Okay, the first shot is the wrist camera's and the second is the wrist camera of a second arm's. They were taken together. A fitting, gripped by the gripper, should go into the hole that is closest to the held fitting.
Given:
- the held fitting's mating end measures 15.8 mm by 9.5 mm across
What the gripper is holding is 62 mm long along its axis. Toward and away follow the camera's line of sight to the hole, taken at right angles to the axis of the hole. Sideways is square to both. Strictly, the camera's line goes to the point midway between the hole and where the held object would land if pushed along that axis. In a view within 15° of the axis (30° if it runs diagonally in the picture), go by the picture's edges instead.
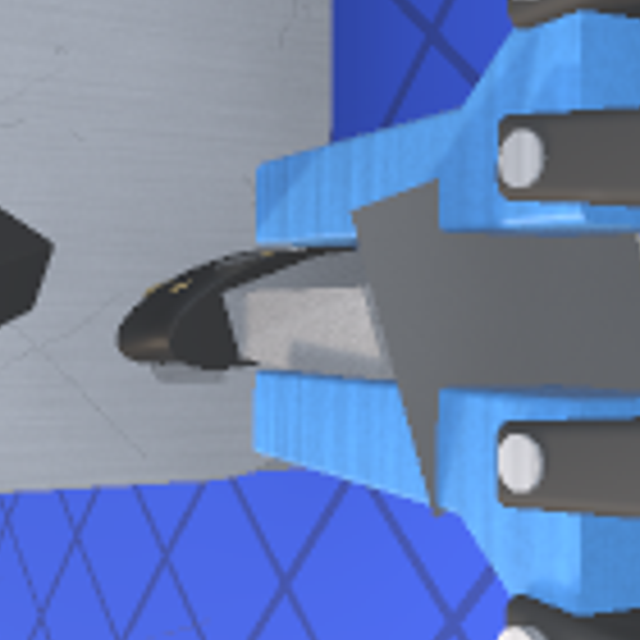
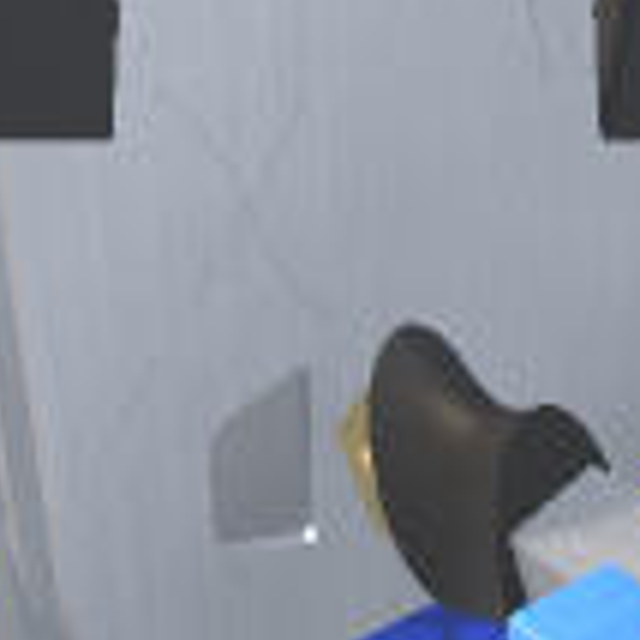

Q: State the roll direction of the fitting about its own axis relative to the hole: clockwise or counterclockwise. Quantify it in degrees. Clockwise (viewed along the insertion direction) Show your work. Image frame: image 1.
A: Across its leading end, its midline runs from [183, 279] to [198, 330]
Matched to the hole, that would run from [191, 277] to [190, 332]
So it's rolled about 19° counterclockwise
So: Counterclockwise, 19°
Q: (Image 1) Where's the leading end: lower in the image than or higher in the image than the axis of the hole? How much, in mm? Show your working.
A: Leading end at [190, 304], hole at [194, 342]
Gap along the axis ≈ 8.5 mm
Pushed straight in, it lands at [160, 304]
Its miss has a component of 36.7 px toward the top of the picture
Scale that way ≈ 7.1 px/mm
Offset = 36.7 / 7.1 = 5.2 mm
So: Higher, 5.2 mm
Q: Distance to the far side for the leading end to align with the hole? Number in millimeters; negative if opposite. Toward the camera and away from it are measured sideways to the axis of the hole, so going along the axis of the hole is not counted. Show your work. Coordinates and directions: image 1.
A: Image 1: leading end at [190, 304], hole at [194, 342]
Image 2: leading end at [381, 438], hole at [268, 473]
Let g be the gap along the axis, d the offset away from image 1's camera, and s the offset downward in image 1
s ≈ -5.2 mm
In image 1 it looks -0.8 mm out along the axis: 0.5 g + 0.87 d + 0.02 s = -0.8
In image 2 it looks 5.6 mm out along the axis: 0.73 g + 0.51 d - 0.45 s = 5.6
Solving: g = 8.4 mm, d = -5.6 mm
So: +5.6
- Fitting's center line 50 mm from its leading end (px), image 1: [438, 307]
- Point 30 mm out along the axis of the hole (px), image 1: [317, 350]
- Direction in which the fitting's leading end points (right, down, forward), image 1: [-0.46, 0.02, 0.89]
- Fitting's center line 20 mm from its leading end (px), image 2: [553, 556]
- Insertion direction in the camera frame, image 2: [-0.62, -0.49, 0.62]
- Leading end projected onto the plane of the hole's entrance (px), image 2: [317, 394]
